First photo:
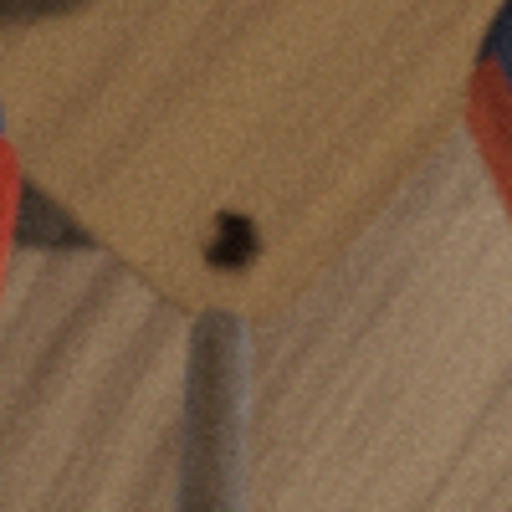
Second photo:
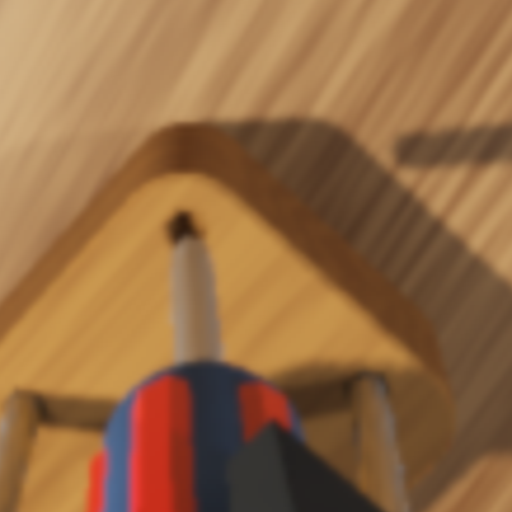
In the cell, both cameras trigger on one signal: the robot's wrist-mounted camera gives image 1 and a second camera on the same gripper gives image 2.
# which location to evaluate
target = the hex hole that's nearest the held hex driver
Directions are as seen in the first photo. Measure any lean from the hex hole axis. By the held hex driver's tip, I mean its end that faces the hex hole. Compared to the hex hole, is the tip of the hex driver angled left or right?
Right.
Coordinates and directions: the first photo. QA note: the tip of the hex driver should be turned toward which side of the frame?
Left
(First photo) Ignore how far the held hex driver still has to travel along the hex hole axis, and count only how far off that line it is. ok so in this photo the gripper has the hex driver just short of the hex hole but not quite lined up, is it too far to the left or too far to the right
too far to the left
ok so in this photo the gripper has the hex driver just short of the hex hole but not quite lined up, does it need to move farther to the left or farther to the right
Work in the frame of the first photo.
farther to the right
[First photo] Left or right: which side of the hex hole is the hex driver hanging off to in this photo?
left
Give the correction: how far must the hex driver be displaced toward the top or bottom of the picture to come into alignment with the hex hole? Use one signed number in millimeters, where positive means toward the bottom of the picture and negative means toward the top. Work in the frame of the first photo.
-3.1 mm
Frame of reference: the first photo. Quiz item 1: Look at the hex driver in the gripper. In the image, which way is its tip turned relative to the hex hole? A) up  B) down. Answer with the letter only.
A
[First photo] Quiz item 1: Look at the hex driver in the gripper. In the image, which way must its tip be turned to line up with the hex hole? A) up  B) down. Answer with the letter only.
B
